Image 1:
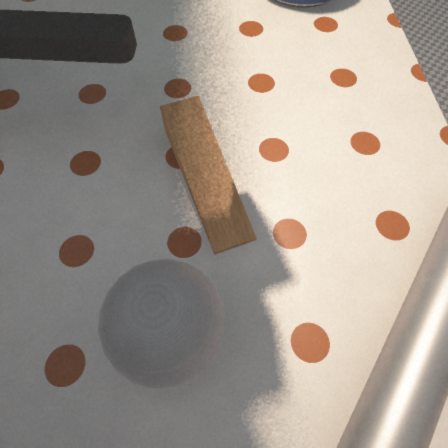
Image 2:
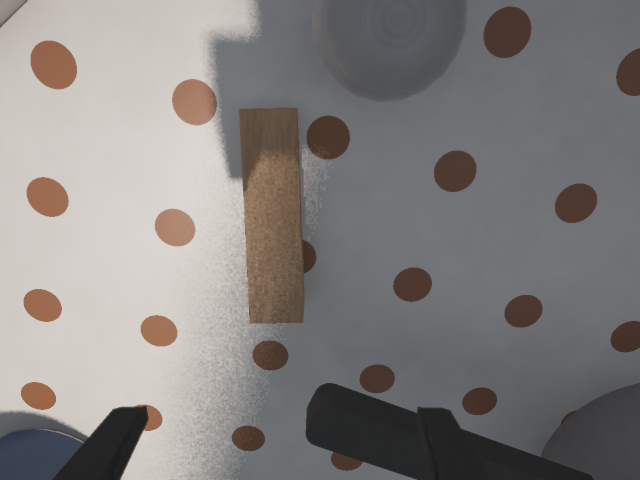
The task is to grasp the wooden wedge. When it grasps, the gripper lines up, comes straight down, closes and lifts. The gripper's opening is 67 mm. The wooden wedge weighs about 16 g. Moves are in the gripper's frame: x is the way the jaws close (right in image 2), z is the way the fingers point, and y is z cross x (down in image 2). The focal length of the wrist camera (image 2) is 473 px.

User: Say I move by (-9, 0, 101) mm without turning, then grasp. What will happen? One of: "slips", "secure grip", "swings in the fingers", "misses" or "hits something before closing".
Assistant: secure grip

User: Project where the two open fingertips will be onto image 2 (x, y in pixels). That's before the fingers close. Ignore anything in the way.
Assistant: (205, 251) and (355, 251)

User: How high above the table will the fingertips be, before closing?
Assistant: 10 mm

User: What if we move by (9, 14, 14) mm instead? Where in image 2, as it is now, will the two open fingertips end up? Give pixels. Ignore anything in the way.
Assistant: (203, 417) and (436, 418)

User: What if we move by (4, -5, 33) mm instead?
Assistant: (194, 323) and (410, 324)

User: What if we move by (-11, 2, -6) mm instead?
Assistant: (93, 434) and (373, 435)

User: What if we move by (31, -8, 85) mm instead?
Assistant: (292, 249) and (456, 249)

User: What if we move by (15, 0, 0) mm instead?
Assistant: (209, 412) and (479, 413)
